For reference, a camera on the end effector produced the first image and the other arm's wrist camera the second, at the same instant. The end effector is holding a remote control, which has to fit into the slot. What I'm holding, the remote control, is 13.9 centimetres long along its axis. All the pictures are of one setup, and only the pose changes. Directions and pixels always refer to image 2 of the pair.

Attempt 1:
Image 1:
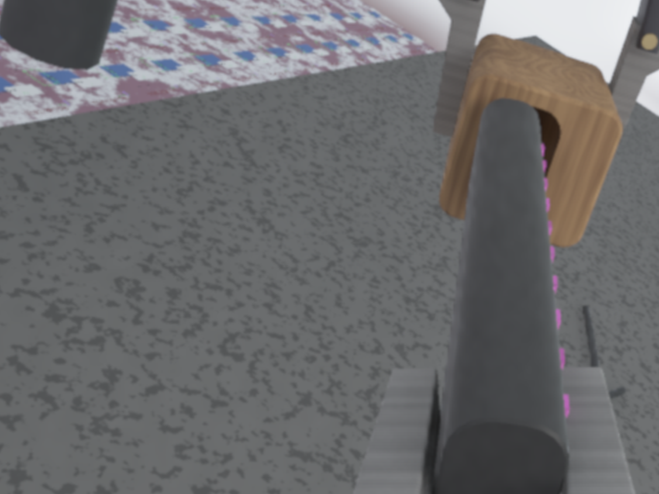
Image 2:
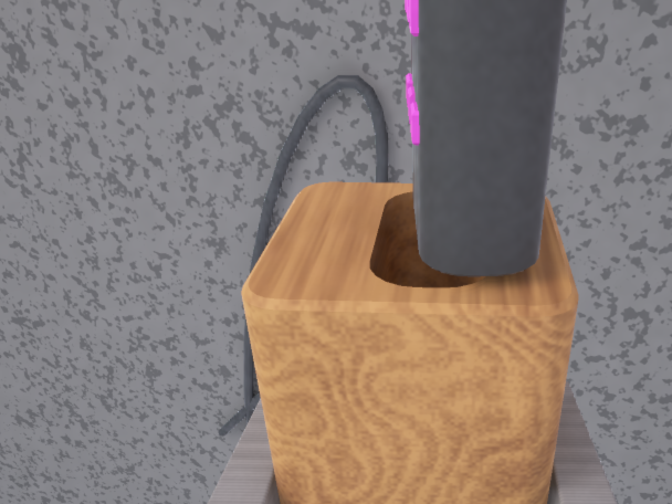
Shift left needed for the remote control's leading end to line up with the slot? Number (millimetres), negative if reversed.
5
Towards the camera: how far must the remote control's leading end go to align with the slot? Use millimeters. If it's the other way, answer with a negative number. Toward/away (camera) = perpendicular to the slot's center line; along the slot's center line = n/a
-2
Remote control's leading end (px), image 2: (469, 224)
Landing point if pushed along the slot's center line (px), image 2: (469, 237)
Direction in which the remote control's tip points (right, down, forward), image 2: [0.00, 0.83, 0.55]

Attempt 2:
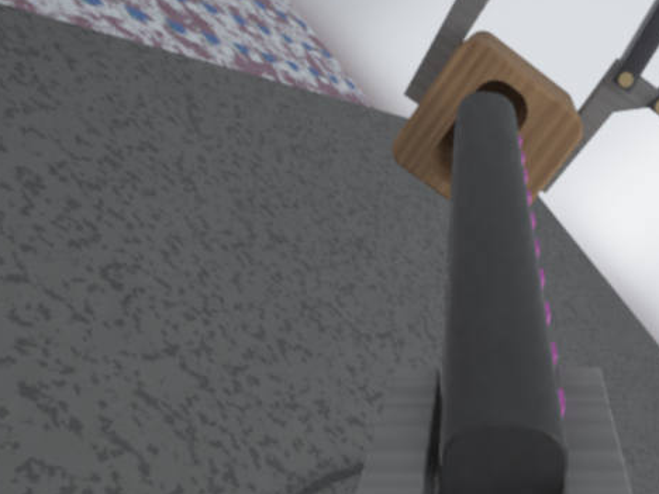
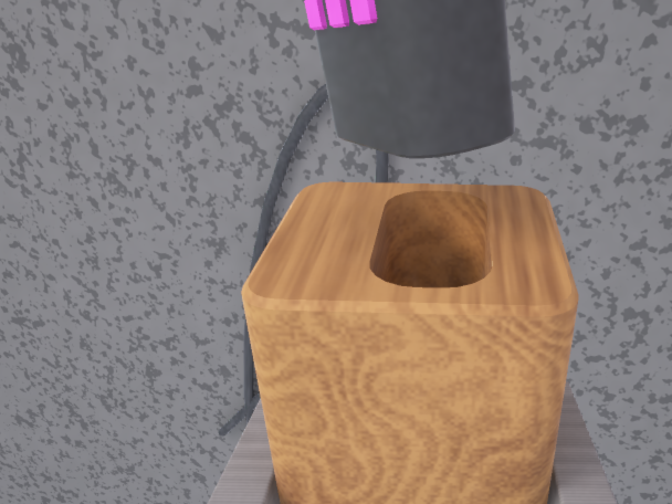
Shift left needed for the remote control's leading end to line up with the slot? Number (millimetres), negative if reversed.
-2
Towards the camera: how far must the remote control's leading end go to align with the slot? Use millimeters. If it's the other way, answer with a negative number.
0
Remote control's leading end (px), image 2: (417, 135)
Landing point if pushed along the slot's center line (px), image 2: (418, 231)
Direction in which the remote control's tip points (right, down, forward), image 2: [0.14, 0.88, 0.46]

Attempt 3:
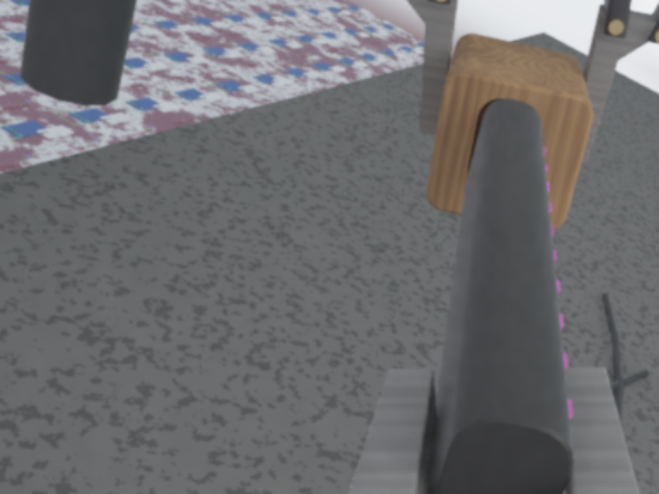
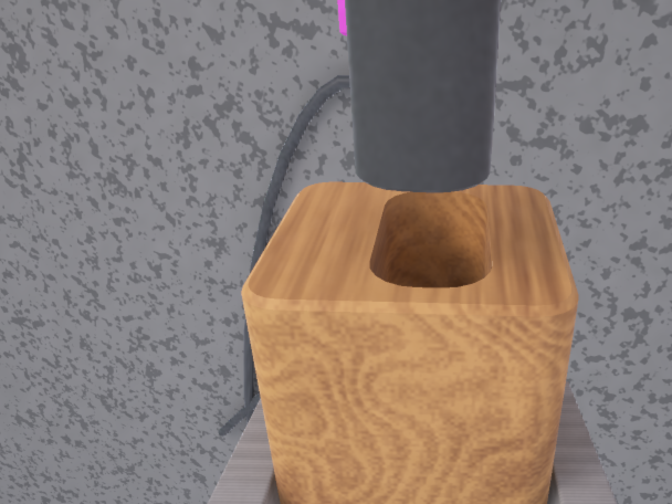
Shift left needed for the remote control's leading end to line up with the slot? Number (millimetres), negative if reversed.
0
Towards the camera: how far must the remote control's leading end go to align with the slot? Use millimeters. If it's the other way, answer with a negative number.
-5
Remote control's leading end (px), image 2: (431, 147)
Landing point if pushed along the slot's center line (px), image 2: (430, 246)
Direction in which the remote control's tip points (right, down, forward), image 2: [0.00, 0.83, 0.55]
